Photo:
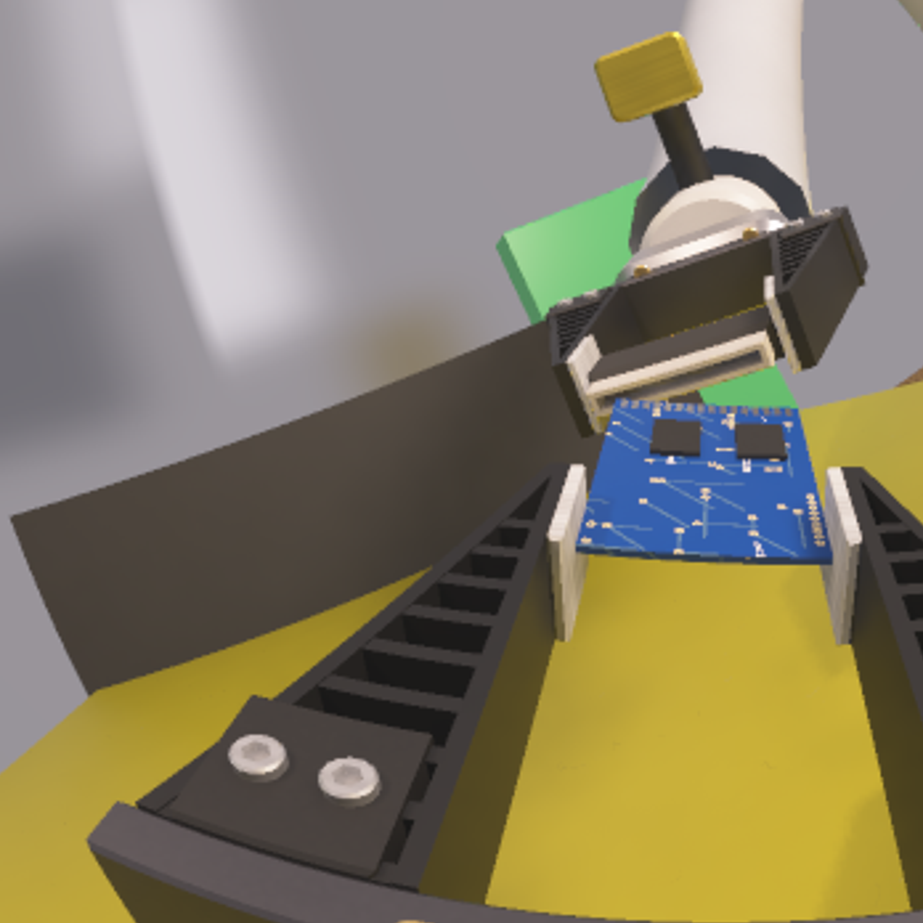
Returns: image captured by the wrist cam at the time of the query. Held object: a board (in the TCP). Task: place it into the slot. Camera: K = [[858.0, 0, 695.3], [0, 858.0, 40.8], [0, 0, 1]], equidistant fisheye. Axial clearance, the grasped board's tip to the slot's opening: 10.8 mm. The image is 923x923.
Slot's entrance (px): (677, 381)
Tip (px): (706, 408)
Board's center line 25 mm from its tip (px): (705, 469)
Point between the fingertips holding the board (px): (705, 519)
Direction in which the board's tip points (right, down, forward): [0.02, 0.01, 1.00]
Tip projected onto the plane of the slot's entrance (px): (712, 388)
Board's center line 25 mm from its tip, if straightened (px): (689, 463)
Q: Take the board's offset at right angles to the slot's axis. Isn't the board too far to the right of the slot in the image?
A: Yes
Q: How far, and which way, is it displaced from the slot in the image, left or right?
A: 7.0 mm right
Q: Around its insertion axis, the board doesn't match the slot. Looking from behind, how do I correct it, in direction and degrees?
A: Counter-clockwise by 23.4°
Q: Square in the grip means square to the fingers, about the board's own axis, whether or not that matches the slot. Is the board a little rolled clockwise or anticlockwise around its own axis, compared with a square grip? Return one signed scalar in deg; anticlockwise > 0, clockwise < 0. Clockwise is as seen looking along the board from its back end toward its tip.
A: -2.5
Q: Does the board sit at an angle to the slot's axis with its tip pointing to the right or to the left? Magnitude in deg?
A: 6.5° left
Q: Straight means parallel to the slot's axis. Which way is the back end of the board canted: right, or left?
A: It's canted right.
